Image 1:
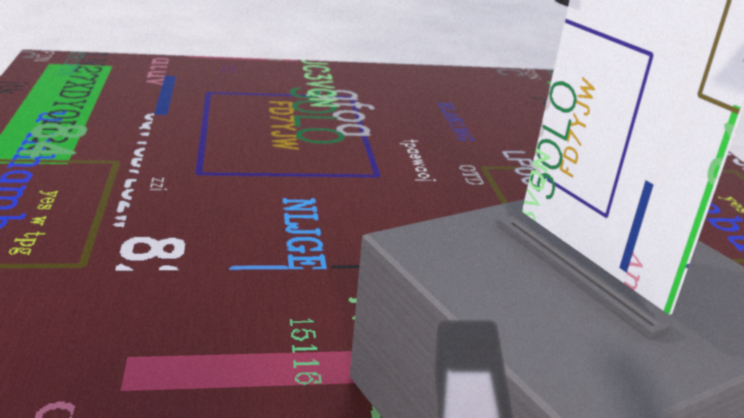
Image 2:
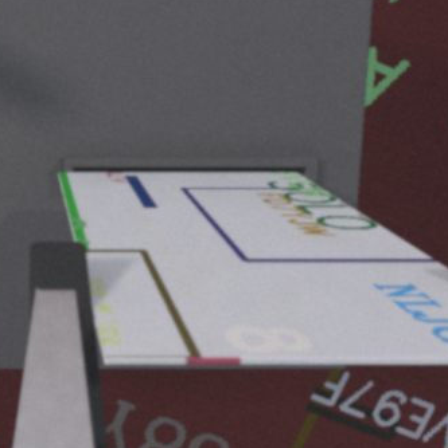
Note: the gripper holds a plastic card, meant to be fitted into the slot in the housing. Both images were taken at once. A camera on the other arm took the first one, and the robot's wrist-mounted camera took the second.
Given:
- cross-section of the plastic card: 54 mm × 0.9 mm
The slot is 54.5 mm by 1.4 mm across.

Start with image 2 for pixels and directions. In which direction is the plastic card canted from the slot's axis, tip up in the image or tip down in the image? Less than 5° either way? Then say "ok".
ok
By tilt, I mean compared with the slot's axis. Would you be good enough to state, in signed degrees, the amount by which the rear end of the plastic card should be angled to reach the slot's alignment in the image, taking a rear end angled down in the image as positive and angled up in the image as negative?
-2°
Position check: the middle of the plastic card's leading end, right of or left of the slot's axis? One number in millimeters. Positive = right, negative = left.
-4.1
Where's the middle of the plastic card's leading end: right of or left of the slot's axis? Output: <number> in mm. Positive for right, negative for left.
-4.1
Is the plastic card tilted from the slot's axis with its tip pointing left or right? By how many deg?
0°
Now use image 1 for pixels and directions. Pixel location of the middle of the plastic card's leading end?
(589, 258)
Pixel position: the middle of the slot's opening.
(576, 267)
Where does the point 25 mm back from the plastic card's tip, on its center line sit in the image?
(613, 172)
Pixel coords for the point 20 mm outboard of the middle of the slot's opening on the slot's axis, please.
(591, 202)
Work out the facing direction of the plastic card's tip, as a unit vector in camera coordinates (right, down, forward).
[-0.11, 0.89, 0.45]
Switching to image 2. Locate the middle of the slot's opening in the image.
(190, 171)
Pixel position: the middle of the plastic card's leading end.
(177, 174)
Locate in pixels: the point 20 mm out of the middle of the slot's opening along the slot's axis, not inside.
(213, 192)
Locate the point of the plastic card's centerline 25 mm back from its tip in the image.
(206, 205)
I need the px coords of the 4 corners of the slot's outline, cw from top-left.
(77, 169), (302, 168), (301, 174), (77, 174)
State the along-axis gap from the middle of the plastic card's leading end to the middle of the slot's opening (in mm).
5.4
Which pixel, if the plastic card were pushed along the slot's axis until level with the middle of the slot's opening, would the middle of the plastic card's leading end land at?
(172, 169)
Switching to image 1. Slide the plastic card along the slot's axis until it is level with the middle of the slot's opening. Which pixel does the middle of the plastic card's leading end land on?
(585, 275)
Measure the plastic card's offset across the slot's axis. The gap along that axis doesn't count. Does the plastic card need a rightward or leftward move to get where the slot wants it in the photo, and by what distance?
Leftward, 2.8 mm
